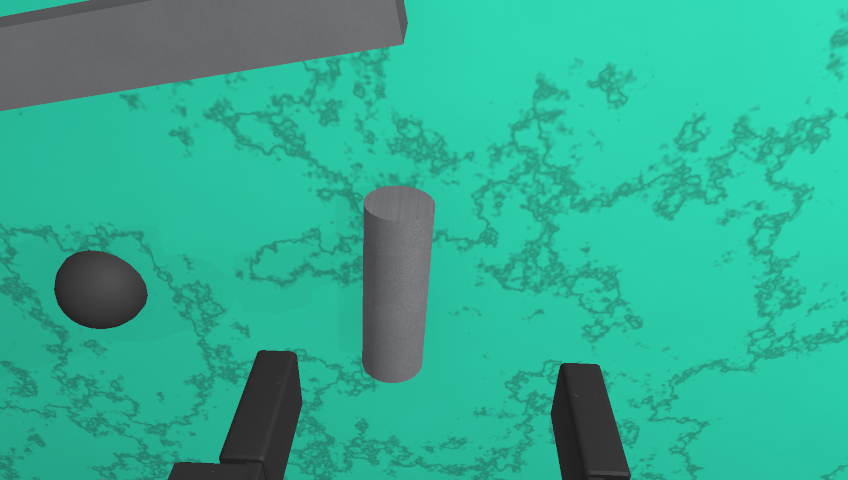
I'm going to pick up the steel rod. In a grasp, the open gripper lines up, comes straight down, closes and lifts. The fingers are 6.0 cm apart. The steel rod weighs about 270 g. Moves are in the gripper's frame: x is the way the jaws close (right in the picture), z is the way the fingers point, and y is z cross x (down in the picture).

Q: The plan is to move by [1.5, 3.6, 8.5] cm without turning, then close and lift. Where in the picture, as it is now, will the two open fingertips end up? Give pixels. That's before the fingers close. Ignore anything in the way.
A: [392, 284] and [550, 291]

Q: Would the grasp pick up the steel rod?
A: No.
